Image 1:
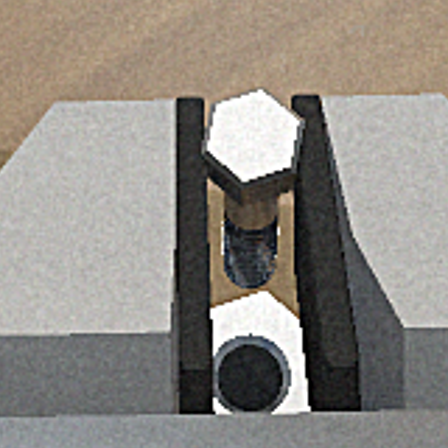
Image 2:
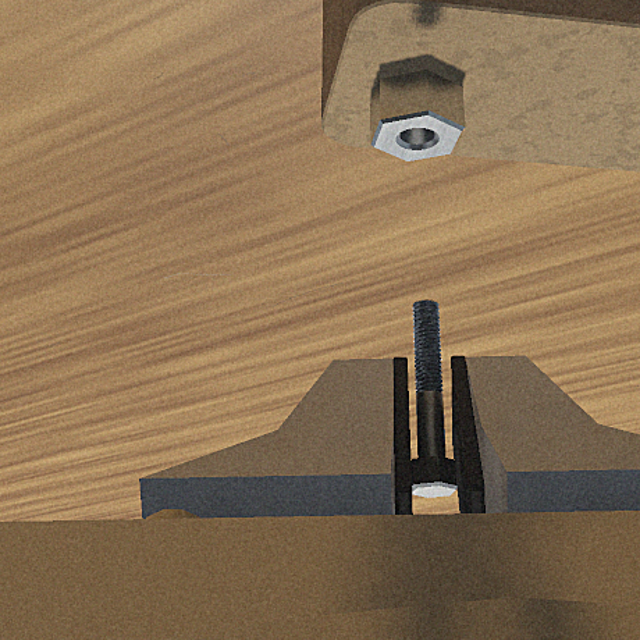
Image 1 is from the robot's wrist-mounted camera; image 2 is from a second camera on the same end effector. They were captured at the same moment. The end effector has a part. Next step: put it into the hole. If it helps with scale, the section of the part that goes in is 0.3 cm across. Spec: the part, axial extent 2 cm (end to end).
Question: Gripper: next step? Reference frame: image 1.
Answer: It's lined up and straight, so slide it straight in.
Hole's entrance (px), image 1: (250, 375)
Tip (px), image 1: (249, 264)
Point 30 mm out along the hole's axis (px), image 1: (255, 218)
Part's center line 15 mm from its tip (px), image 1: (252, 172)
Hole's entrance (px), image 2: (417, 139)
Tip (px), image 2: (425, 304)
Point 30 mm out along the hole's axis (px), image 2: (426, 383)
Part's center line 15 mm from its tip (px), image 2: (431, 440)
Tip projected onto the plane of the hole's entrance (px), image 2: (419, 141)
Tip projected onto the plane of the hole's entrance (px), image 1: (246, 367)
